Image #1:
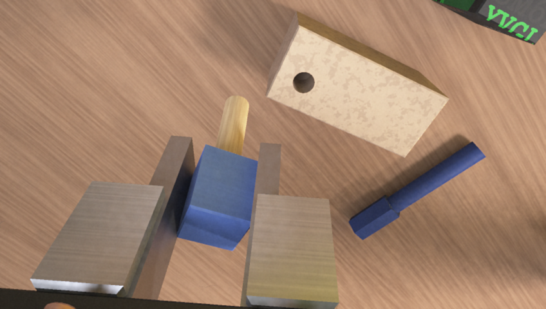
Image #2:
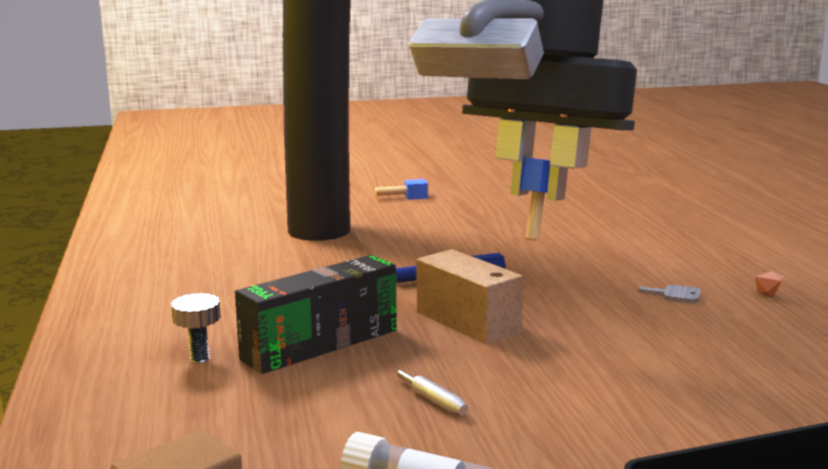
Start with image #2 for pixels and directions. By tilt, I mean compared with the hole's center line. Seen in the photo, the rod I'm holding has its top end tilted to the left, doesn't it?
No
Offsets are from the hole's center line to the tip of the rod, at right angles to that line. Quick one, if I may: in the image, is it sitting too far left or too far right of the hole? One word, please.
right
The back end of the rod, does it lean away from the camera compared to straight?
Yes
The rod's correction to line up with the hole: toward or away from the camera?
Away
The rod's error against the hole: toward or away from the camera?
Toward
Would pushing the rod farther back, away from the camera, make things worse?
No
